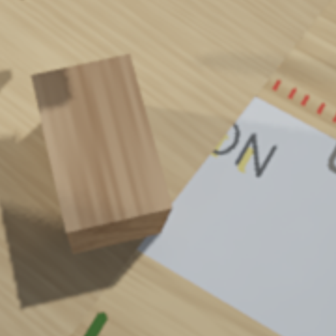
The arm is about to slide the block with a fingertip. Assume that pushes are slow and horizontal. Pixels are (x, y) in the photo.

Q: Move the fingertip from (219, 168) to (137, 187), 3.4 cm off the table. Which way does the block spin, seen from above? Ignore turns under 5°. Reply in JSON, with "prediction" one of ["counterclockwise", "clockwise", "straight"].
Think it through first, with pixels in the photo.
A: In the photo, it goes mostly left.
The center of mass is at (100, 159). Projected to the push's height, it's at (99, 145).
The push's line passes below the center of mass.
Pushing left, below the center of mass, turns it clockwise.
Answer: {"prediction": "clockwise"}
